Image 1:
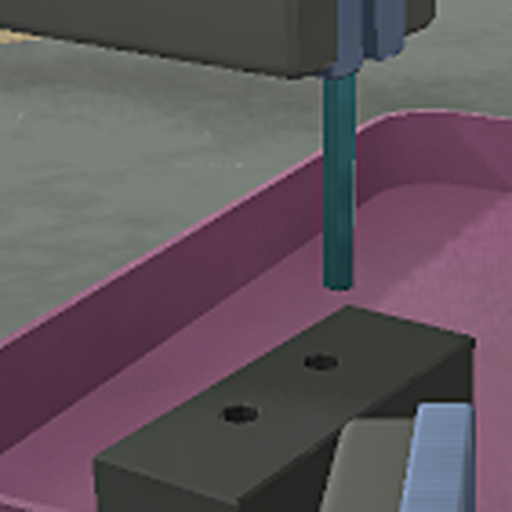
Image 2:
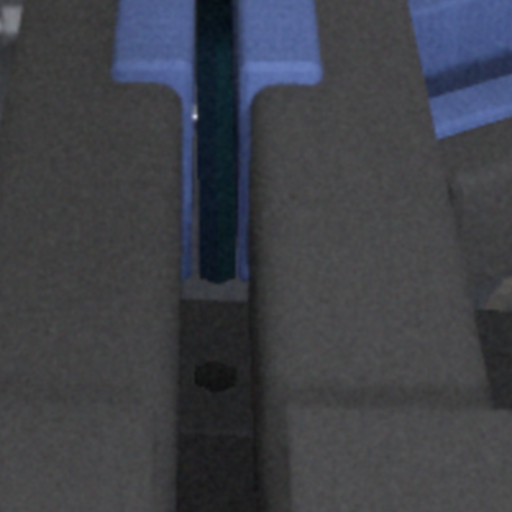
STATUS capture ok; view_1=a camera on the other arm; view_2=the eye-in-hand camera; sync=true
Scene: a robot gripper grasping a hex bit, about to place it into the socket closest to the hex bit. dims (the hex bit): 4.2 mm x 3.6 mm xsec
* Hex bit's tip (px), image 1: (338, 285)
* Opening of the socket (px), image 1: (322, 361)
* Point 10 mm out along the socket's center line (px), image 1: (320, 284)
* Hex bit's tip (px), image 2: (217, 273)
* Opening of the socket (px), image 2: (215, 374)
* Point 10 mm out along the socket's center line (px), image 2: (216, 294)
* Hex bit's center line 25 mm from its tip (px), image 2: (215, 53)
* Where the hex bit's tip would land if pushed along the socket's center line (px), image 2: (216, 357)
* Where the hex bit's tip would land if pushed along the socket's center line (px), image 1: (340, 366)
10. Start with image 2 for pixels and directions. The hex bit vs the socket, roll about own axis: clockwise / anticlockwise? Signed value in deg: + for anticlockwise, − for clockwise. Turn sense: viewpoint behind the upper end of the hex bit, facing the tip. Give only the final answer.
1.9
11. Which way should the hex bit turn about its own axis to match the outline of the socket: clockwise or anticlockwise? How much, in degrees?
Clockwise, 1.9°
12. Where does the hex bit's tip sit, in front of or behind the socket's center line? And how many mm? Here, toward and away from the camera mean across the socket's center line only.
Behind, 2.5 mm
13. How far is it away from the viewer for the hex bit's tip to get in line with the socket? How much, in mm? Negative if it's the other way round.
-2.5
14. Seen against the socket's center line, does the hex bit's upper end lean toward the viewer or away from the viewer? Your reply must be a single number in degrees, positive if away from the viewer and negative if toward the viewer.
0.8
